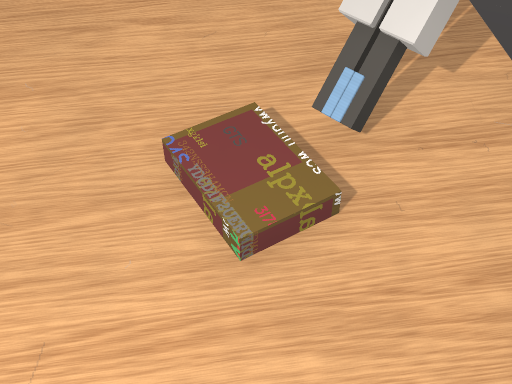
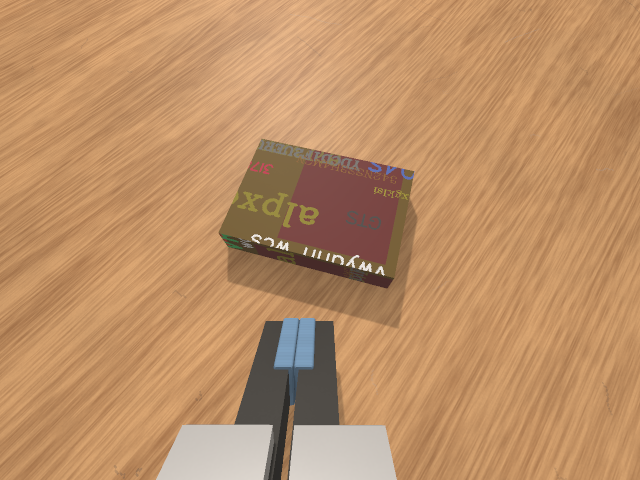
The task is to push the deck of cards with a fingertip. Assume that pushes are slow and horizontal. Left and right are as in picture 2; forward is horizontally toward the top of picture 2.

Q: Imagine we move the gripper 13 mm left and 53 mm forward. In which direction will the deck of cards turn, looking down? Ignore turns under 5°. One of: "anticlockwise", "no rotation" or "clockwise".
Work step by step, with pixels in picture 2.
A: The push goes from (300, 335) to (276, 225).
In picture 2, it goes mostly up.
The center of mass is at (320, 209).
The push's line passes left of the center of mass.
Pushing up, left of the center of mass, turns it clockwise.
Answer: clockwise

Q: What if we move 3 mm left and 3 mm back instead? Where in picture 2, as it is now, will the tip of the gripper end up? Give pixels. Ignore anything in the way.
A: (293, 341)
